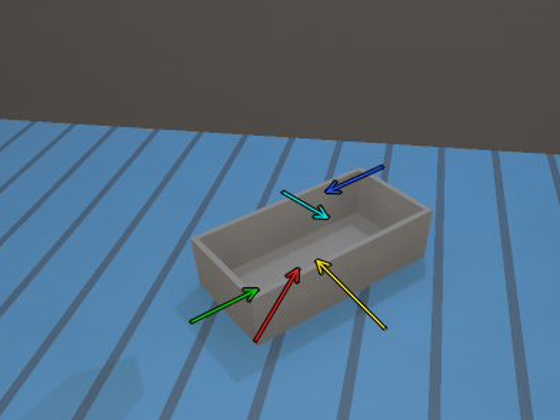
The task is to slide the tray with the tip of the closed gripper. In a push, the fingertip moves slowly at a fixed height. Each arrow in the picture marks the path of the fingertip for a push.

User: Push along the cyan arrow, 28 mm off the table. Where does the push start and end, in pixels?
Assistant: From [283, 192] to [327, 217]

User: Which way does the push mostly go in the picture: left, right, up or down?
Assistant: right

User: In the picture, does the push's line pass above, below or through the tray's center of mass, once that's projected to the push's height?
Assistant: Above it

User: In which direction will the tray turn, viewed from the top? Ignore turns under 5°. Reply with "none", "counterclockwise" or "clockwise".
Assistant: clockwise
